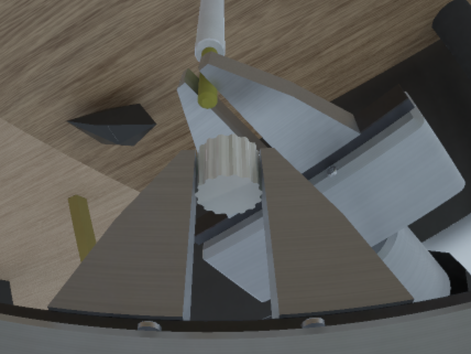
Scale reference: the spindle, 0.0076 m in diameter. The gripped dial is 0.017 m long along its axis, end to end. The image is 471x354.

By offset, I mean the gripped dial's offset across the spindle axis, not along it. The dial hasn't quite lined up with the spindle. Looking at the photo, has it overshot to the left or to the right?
It has overshot to the right.
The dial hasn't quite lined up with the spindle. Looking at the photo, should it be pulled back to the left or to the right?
It should be pulled back to the left.
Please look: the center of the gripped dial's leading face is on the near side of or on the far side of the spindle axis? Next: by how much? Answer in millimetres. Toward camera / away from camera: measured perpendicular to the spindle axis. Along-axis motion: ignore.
8 mm to the far side
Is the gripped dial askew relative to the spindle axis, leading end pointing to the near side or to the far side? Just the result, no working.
near side
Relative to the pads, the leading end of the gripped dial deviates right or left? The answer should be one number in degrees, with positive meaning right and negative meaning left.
0
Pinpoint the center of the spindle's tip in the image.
(207, 102)
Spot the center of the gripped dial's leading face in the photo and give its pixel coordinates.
(228, 155)
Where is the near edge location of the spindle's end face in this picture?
(207, 98)
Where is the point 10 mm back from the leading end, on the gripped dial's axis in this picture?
(228, 178)
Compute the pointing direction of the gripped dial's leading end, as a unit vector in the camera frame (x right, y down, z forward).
[0.00, -0.60, 0.80]
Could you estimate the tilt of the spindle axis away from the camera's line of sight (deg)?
32
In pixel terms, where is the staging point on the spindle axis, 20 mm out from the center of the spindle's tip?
(205, 134)
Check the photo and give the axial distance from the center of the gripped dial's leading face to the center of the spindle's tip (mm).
21
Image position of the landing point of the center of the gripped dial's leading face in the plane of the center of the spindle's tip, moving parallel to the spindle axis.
(227, 120)
